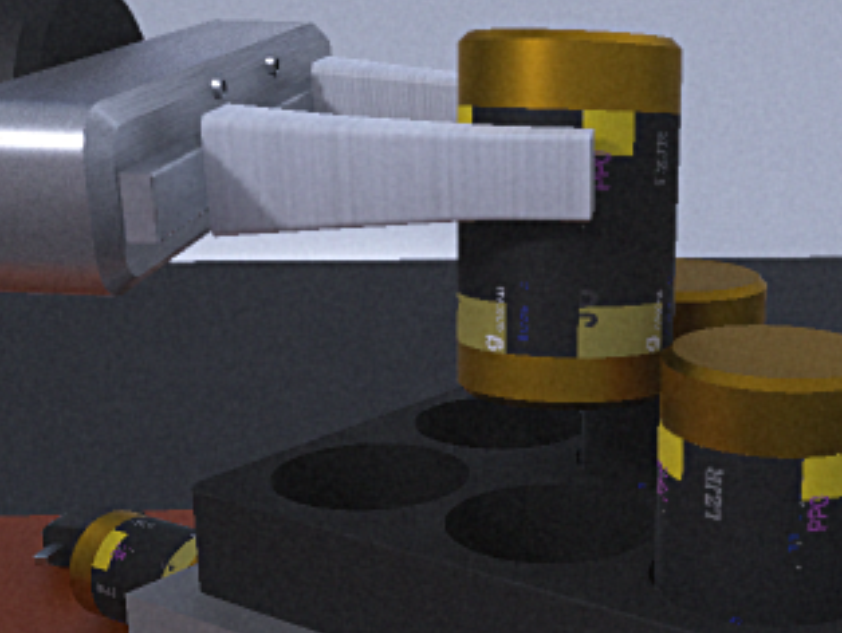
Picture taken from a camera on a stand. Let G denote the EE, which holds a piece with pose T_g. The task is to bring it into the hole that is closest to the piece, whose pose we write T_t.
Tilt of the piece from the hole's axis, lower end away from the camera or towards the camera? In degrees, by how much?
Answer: towards, 5.2°
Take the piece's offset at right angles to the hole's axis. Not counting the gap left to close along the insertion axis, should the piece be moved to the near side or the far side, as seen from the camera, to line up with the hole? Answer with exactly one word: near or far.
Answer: far
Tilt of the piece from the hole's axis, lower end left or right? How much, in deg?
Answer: left, 0.5°
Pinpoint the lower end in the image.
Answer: (564, 390)
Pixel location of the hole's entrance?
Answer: (551, 520)
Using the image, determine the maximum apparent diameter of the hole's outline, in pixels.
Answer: 213 px
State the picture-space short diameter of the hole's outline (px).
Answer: 79 px
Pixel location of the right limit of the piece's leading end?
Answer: (660, 392)
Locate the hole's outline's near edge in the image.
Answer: (550, 563)
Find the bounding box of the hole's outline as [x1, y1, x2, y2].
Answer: [444, 484, 656, 563]
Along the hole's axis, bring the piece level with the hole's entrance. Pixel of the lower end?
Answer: (563, 531)
